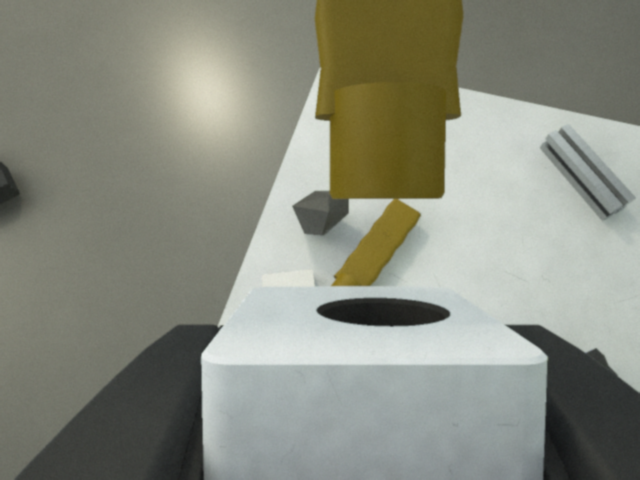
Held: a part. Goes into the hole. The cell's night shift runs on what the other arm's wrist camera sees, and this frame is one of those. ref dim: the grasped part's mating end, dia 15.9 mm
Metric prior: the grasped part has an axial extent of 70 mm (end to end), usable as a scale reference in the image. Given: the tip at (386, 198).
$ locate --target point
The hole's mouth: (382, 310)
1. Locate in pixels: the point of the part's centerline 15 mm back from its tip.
(387, 89)
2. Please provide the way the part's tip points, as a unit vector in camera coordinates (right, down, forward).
[0.00, 1.00, 0.08]
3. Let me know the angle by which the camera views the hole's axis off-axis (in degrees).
78
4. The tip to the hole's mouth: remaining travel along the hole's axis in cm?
1.6 cm
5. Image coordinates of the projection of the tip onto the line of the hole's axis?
(383, 198)
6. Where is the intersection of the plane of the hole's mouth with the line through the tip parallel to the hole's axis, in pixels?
(385, 310)
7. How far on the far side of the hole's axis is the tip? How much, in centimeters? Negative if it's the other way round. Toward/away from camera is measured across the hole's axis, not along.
0.0
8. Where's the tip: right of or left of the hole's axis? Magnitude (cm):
0.0 cm
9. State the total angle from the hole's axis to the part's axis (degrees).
0
